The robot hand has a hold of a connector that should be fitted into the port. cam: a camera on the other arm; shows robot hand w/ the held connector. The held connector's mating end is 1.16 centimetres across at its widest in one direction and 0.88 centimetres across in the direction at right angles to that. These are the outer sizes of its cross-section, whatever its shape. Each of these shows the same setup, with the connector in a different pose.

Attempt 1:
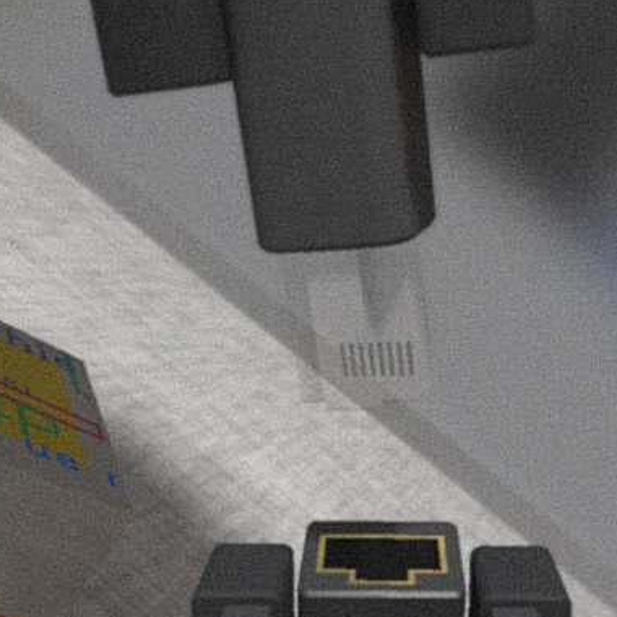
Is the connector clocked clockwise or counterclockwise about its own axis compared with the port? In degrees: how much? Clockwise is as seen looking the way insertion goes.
17 deg clockwise

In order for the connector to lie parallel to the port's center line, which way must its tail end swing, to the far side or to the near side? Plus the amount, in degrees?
2 deg to the near side

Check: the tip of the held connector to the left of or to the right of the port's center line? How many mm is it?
1.4 mm left

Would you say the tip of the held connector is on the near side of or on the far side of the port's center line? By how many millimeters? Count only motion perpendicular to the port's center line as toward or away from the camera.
2.1 mm to the far side
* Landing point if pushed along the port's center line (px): (368, 543)
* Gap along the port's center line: 16.8 mm

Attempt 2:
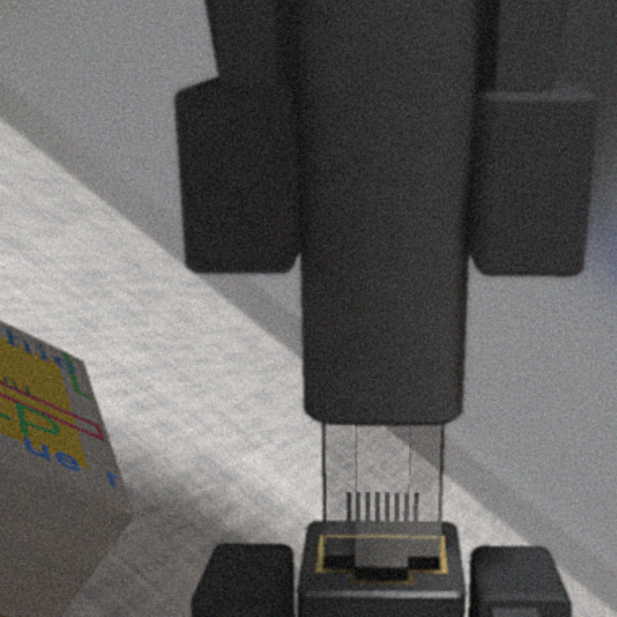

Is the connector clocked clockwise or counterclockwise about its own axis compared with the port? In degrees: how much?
0 deg

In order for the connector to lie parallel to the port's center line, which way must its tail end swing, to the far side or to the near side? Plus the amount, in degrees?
0 deg

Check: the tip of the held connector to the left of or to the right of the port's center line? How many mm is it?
0.0 mm

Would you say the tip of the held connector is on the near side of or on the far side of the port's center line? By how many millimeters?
0.0 mm
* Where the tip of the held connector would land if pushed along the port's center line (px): (381, 553)
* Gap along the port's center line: 1.4 mm

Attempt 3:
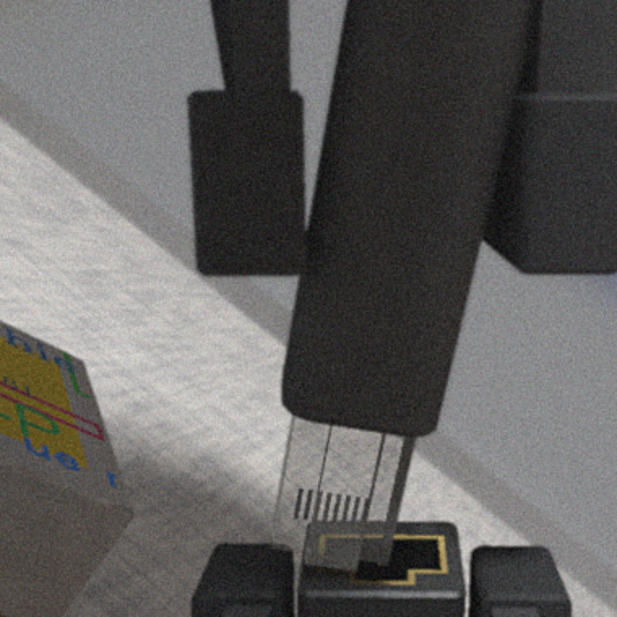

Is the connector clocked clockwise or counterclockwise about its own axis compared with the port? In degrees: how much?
5 deg counterclockwise

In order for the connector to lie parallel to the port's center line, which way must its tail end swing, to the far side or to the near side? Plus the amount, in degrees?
0 deg

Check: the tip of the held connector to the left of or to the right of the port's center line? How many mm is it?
5.4 mm left

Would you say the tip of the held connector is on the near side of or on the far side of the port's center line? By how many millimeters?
0.2 mm to the far side
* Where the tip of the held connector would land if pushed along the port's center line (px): (328, 553)
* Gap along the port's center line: 1.2 mm

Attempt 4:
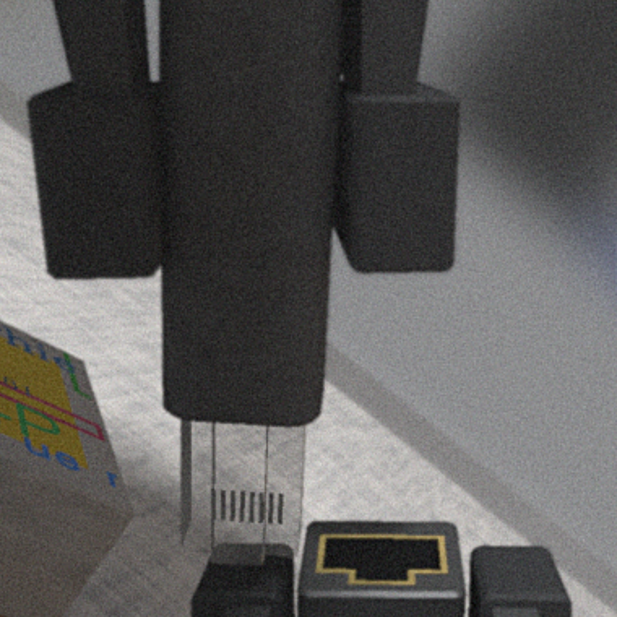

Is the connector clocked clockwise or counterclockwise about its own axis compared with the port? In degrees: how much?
1 deg counterclockwise

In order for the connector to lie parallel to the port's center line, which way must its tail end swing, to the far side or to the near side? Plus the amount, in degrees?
0 deg

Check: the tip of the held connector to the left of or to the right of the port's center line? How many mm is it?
14.1 mm left

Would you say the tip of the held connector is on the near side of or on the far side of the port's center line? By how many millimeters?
1.8 mm to the far side
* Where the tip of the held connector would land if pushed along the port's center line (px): (243, 549)
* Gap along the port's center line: 1.0 mm

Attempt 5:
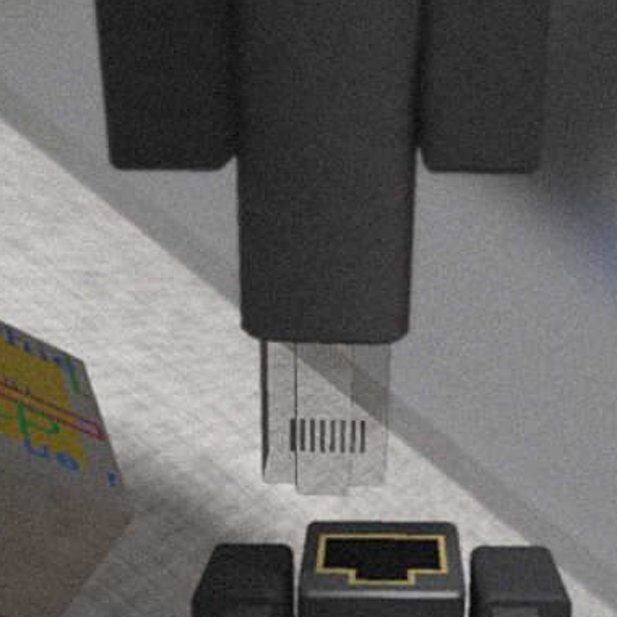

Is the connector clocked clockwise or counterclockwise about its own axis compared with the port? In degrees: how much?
0 deg

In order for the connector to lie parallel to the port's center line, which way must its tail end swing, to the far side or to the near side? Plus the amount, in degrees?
2 deg to the far side

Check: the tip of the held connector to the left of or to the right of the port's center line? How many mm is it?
5.6 mm left

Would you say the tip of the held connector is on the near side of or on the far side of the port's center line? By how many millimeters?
1.4 mm to the near side
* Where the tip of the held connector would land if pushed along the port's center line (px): (326, 560)
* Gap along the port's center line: 9.9 mm

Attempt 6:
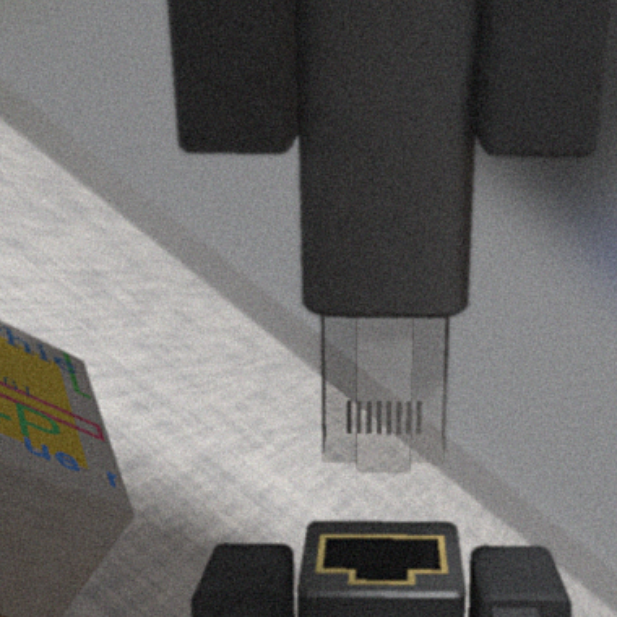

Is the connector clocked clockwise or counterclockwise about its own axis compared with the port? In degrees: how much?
0 deg

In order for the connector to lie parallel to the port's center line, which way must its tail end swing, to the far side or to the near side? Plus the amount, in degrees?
0 deg

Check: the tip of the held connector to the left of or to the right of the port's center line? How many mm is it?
0.1 mm right

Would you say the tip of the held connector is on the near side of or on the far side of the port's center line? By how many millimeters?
0.1 mm to the near side
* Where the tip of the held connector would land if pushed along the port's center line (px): (382, 554)
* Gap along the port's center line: 11.4 mm

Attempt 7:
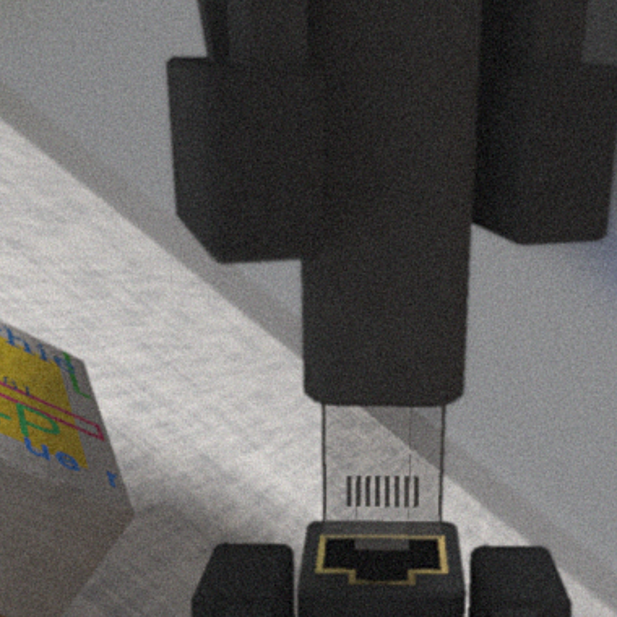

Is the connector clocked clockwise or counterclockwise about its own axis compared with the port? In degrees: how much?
0 deg

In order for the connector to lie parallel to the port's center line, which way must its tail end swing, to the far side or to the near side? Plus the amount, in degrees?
0 deg

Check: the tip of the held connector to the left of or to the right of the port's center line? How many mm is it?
0.0 mm

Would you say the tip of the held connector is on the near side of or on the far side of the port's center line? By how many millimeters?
0.0 mm
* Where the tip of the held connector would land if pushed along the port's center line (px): (381, 553)
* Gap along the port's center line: 3.2 mm

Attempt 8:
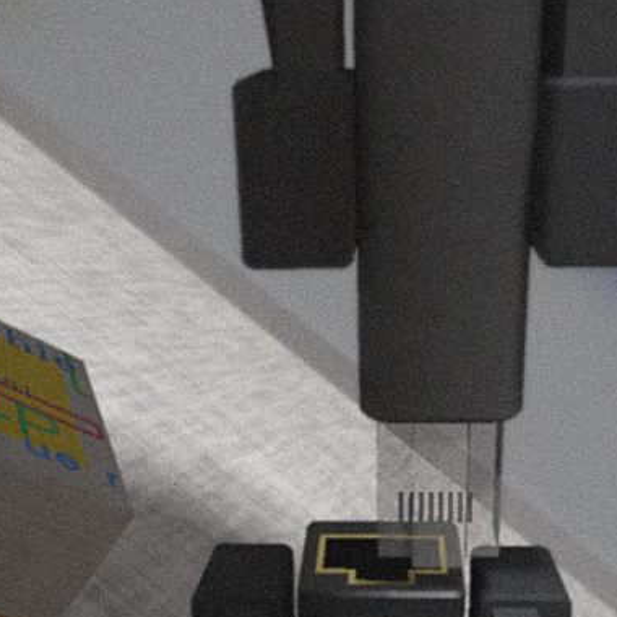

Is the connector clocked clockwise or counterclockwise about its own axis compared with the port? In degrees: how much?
0 deg

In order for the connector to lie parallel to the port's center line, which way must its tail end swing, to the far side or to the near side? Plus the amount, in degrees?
0 deg

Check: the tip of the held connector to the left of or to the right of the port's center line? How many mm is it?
5.5 mm right

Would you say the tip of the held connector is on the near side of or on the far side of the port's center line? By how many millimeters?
1.9 mm to the near side
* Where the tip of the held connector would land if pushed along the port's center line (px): (436, 564)
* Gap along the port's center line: 2.4 mm
